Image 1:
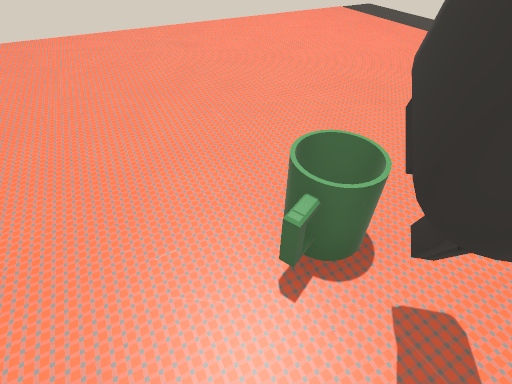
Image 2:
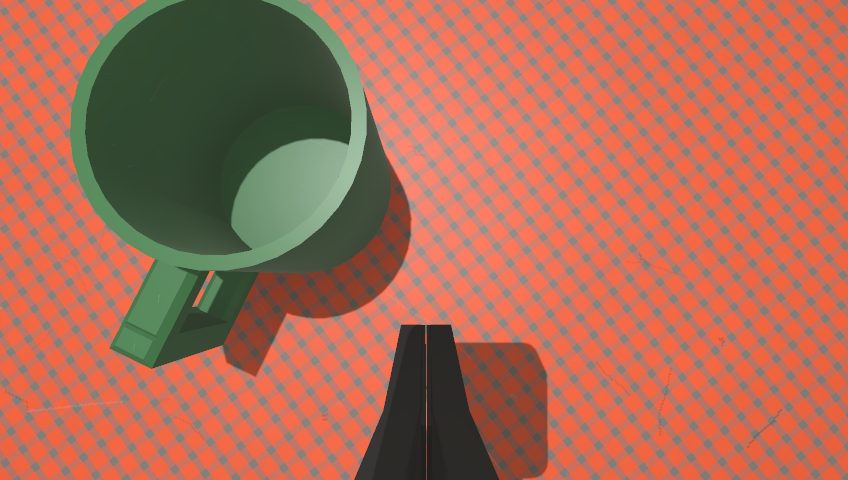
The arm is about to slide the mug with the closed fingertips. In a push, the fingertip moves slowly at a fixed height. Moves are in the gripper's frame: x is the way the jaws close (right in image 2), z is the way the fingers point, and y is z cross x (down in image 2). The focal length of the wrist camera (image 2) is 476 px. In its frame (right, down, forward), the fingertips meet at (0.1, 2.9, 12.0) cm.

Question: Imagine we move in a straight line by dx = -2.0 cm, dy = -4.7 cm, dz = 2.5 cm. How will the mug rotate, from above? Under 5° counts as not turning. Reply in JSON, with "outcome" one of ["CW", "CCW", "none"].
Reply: {"outcome": "CCW"}
